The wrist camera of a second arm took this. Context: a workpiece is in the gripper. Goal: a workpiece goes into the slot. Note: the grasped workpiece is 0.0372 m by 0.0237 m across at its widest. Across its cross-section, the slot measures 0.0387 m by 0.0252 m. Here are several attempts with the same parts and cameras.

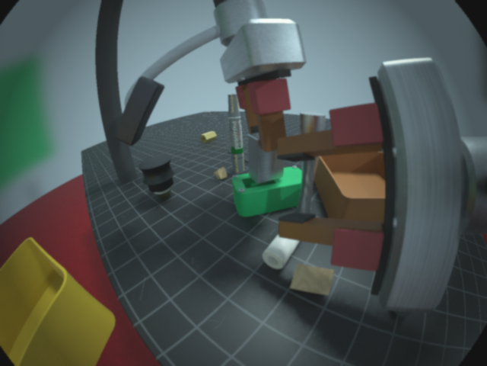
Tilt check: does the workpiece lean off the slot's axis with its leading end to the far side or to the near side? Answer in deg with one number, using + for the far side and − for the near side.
+2
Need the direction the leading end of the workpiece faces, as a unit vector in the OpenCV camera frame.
[0.05, 0.85, 0.52]
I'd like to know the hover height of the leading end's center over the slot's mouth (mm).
4.8

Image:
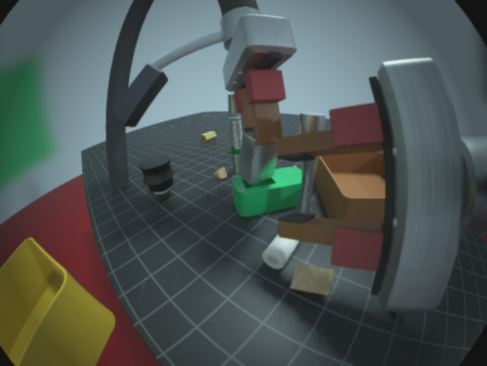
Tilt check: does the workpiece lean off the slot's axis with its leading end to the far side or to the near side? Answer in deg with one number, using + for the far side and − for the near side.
+7
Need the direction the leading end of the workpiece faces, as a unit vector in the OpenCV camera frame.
[-0.07, 0.80, 0.60]
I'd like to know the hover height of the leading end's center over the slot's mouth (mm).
7.8
